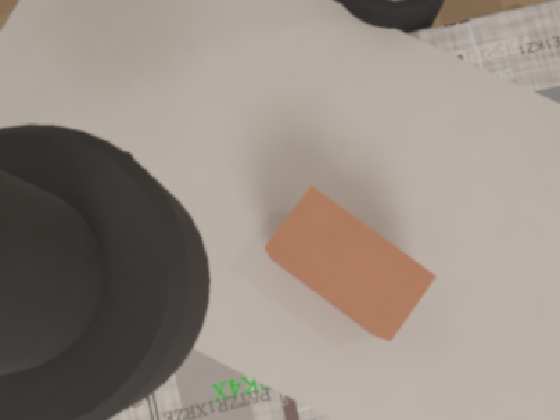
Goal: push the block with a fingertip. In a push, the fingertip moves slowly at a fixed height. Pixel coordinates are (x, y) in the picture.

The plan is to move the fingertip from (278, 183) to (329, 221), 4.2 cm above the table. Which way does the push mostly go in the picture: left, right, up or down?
right

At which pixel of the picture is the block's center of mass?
(344, 266)

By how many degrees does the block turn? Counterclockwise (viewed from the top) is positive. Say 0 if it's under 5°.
-6
